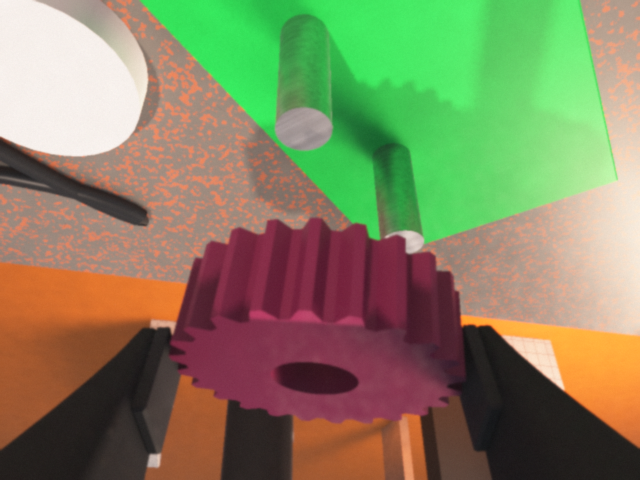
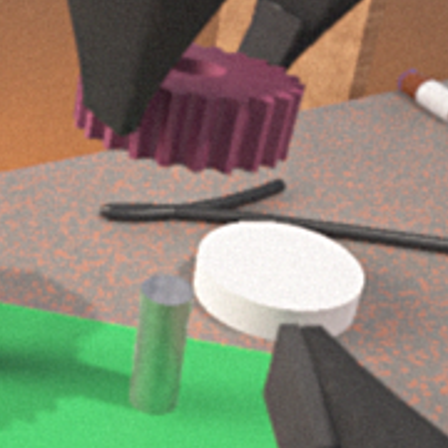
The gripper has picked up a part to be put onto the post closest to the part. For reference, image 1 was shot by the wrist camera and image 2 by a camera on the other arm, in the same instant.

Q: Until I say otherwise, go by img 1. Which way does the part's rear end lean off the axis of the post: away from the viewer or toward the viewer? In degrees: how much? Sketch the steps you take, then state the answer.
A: If it were straight, the part would be seen about 62° from end-on
It's seen about 61° from end-on
Its rear end leans 62 - 61 = 1° toward the viewer, so its leading end points away from the viewer
=> 1° toward

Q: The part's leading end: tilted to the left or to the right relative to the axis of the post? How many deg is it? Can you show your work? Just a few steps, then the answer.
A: Leading end at x=322, y=299
10 mm back along its center line: x=317, y=350
If it were straight, that would be at x=323, y=350
The difference has a component of 6.0 px to the left
At about 5.8 px/mm, that's 6.0 / 5.8 = 1.0 mm
Its rear end leans asin(1.0 / 10) = 6° that way, so its leading end points to the right
=> 6° right

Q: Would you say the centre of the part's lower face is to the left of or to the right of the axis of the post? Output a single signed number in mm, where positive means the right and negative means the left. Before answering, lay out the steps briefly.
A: Leading end at x=322, y=299, post at x=303, y=130
Gap along the axis ≈ 45.3 mm
Pushed straight on, it lands at x=319, y=128
Its miss has a component of 16.2 px to the right
Scale that way ≈ 4.26 px/mm
Offset = 16.2 / 4.26 = 3.8 mm
=> 3.8

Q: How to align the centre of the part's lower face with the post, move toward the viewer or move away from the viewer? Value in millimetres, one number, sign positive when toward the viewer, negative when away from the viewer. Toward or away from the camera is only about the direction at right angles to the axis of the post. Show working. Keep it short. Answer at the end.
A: Img 1: leading end at x=322, y=299, post at x=303, y=130
Img 2: leading end at x=179, y=131, post at x=167, y=289
Let g be the gap along the axis, d the offset away from img 1's camera, and s the offset to the right in img 1
s ≈ 3.8 mm
In img 1 it looks 30.3 mm out along the axis: 0.68 g + 0.73 d - 0.02 s = 30.3
In img 2 it looks -1.8 mm across the axis (right is positive): -0.81 d - 0.58 s = -1.8
Solving: g = 45.2 mm, d = -0.5 mm
=> -0.5
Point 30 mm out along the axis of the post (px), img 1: x=302, y=233
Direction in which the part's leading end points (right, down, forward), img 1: [0.10, -0.81, 0.58]
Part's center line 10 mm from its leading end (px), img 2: x=187, y=88
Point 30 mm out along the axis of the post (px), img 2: x=180, y=185
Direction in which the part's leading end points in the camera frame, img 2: [-0.12, 0.90, 0.42]
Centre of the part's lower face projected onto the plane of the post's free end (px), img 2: x=159, y=295
